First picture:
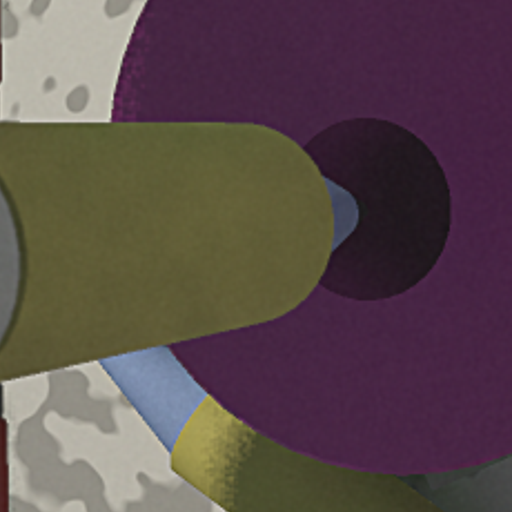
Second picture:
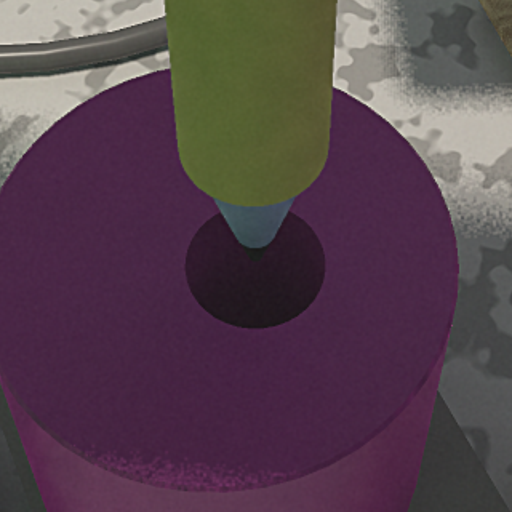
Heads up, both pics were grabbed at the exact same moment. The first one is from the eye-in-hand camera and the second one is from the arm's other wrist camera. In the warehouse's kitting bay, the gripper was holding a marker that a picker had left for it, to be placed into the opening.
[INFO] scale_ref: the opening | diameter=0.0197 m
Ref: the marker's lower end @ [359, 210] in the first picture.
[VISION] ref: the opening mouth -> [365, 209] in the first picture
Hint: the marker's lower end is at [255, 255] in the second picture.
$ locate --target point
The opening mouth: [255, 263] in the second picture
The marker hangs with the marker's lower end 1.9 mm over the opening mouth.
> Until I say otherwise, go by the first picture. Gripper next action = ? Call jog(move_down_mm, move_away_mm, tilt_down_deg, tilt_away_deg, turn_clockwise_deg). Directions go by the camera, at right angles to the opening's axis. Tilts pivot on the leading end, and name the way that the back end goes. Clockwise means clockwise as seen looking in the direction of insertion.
jog(-0.1, 0.2, 0, 0, 0)
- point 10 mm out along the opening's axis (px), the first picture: [327, 213]
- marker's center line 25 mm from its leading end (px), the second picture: [253, 154]
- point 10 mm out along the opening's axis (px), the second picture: [254, 226]
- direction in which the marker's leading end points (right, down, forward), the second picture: [0.01, 0.66, 0.75]
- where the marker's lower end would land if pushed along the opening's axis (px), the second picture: [255, 262]
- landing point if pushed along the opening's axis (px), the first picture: [366, 209]
